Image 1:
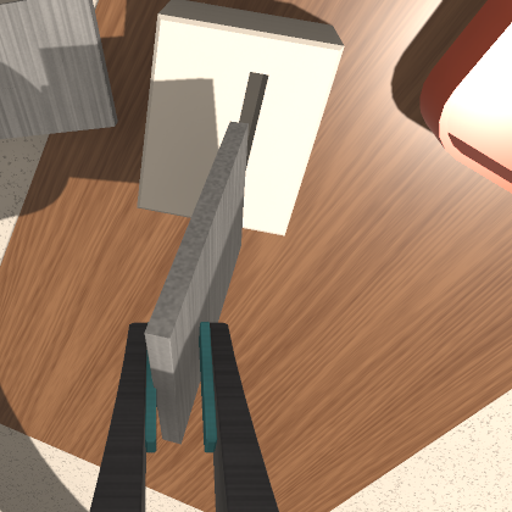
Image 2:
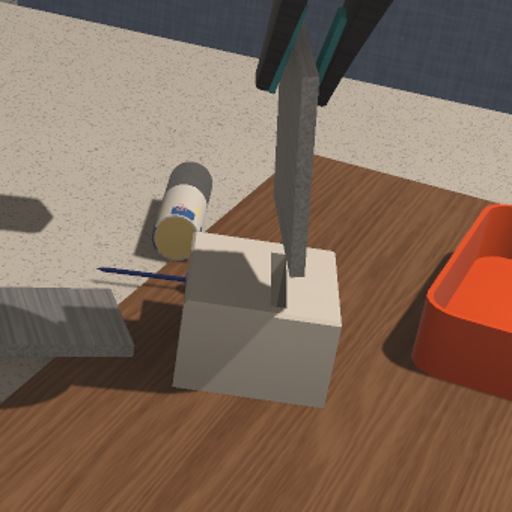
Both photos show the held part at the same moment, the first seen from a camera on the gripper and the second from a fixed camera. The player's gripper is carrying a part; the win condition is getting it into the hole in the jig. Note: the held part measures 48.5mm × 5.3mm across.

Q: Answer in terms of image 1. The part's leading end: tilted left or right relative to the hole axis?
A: right

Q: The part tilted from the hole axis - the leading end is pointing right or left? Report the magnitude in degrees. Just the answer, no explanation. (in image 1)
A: right, 9 degrees

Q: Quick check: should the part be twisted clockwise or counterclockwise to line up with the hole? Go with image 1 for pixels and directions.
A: clockwise

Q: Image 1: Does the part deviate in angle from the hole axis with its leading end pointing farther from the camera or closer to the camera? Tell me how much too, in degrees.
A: closer, 14 degrees

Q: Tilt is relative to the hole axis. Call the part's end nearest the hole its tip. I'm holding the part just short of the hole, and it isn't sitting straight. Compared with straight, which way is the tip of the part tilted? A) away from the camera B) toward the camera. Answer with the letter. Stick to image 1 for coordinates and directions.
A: B

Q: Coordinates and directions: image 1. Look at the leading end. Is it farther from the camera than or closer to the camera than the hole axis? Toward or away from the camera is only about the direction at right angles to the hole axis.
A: farther

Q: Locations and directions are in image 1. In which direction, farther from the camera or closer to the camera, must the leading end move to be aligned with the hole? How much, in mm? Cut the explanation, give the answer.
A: closer, 6.1 mm
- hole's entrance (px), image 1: (242, 148)
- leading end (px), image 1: (236, 190)
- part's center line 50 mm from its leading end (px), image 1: (195, 309)
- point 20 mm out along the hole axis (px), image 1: (240, 172)
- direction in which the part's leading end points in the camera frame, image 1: [0.30, -0.74, 0.60]
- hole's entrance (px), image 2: (278, 279)
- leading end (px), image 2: (288, 235)
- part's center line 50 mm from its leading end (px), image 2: (296, 111)
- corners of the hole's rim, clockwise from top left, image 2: (271, 252), (286, 254), (287, 308), (270, 306)
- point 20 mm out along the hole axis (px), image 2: (288, 228)
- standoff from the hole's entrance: 20.0 mm
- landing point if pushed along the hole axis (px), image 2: (279, 286)
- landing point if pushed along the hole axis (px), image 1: (238, 165)

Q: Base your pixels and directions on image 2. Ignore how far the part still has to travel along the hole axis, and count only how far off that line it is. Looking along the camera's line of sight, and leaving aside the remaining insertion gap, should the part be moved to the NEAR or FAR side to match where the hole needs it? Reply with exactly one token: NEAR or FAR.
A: FAR

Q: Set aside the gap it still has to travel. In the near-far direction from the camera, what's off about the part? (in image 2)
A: It's too near the camera.

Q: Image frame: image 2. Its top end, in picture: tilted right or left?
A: left
